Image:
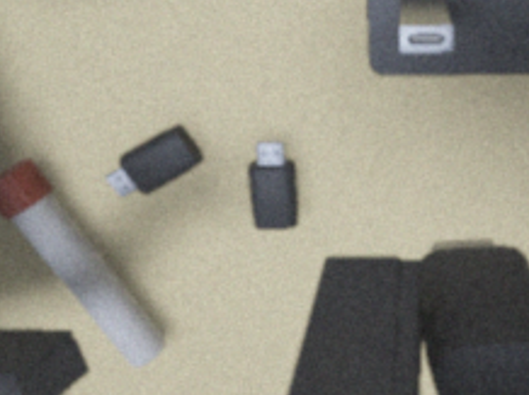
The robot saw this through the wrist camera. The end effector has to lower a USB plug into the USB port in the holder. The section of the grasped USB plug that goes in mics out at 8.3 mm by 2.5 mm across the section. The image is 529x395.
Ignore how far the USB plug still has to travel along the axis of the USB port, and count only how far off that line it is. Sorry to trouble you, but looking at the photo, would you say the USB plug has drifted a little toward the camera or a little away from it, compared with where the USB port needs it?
away
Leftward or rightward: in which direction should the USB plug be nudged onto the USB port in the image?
Leftward
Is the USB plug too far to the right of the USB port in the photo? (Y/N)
Y
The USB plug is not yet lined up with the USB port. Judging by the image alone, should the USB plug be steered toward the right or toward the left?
Toward the left
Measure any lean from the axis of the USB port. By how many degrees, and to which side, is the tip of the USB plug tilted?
3.8° to the left
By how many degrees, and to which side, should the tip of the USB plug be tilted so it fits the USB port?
3.8° to the right
